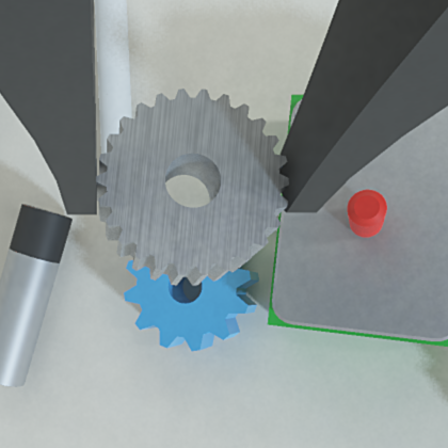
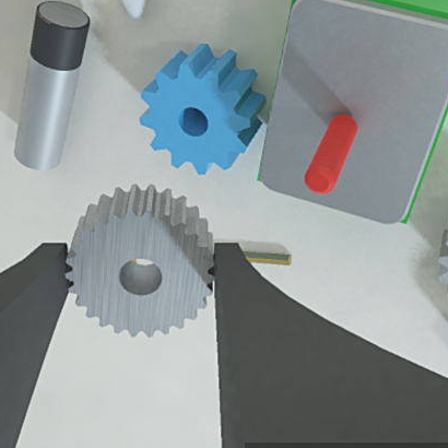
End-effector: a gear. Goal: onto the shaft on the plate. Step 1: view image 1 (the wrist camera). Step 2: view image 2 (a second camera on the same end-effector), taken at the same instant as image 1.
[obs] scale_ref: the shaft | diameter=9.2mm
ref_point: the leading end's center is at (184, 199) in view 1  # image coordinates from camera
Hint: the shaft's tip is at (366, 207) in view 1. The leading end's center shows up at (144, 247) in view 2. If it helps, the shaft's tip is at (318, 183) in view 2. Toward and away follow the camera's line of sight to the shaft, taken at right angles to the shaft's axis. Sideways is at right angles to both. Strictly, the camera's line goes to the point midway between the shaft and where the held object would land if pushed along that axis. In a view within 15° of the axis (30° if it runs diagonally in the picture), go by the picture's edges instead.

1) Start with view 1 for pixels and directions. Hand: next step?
Tilt the gear's rear end 20° left and 7° down in the image, pivoting on its leading end. Shift the gear 35.0 mm right and 1.9 mm up in the image. Then guide it straight on.
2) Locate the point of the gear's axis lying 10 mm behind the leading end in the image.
(190, 186)
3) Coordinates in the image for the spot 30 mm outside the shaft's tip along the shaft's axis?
(367, 190)
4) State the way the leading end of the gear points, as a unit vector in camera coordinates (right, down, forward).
[0.01, 0.14, 0.99]
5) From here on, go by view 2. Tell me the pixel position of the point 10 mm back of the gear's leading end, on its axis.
(141, 268)
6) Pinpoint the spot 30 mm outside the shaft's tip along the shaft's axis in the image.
(292, 241)
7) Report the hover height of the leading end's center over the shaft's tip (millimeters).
43.4 mm
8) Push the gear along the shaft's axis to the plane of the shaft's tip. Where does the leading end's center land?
(202, 166)
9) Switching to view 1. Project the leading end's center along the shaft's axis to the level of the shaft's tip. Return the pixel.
(223, 220)
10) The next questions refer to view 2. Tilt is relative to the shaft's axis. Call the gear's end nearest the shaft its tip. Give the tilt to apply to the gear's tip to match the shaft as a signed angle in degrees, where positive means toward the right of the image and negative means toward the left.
+16°
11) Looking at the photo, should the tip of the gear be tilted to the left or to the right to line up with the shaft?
To the right.
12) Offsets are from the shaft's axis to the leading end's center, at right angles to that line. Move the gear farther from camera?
No
